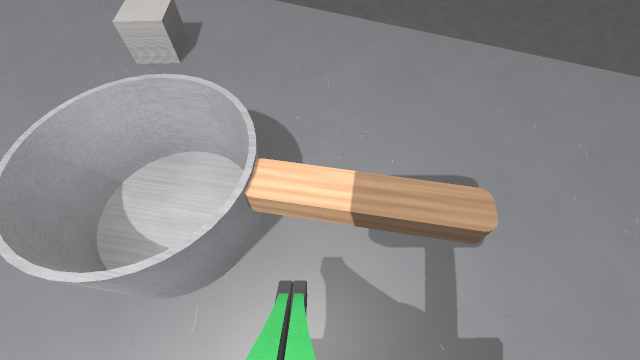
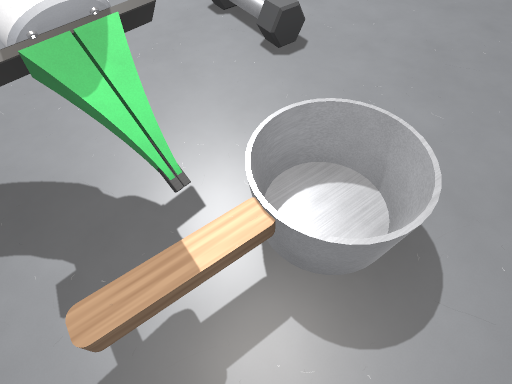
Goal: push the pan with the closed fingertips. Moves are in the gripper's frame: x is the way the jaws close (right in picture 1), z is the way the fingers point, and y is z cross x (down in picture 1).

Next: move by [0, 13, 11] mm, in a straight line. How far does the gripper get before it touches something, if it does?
All the way

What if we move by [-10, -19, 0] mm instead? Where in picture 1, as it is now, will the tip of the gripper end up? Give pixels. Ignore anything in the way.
[266, 247]

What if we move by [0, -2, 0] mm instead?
[293, 283]

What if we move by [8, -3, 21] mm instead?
[313, 254]

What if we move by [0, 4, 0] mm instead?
[293, 298]
